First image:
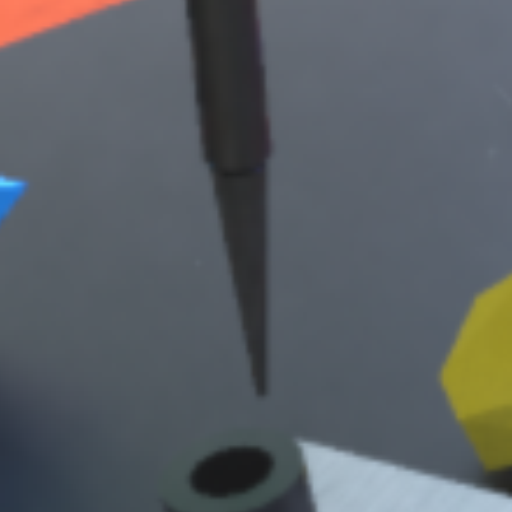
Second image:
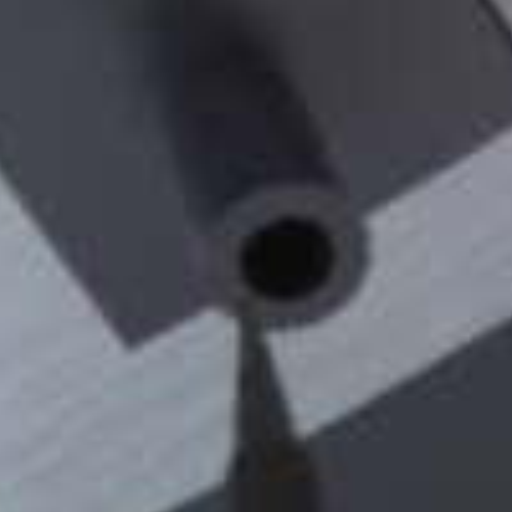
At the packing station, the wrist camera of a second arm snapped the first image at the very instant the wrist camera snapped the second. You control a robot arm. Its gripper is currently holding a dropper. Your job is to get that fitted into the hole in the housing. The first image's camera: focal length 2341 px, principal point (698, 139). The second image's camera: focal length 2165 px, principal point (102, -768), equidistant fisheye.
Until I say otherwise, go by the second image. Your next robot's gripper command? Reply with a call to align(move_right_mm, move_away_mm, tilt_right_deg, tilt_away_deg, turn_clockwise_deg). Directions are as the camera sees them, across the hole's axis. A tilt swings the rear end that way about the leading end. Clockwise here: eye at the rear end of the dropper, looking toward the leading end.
align(4.5, 1.8, 5, 3, 0)
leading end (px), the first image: (261, 394)
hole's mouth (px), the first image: (231, 471)
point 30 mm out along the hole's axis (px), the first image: (169, 222)
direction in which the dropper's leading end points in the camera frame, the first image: [0.00, 0.89, 0.45]
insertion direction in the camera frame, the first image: [0.11, 0.87, 0.48]
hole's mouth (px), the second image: (287, 259)
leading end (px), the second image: (247, 302)
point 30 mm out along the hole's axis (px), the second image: (361, 438)
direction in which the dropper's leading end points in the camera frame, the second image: [0.00, 0.00, 1.00]
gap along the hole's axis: 7.6 mm
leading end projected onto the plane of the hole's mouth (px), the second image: (232, 261)
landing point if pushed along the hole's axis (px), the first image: (276, 454)

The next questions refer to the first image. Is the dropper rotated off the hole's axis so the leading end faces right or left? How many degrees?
6° left

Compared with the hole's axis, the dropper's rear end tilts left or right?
right
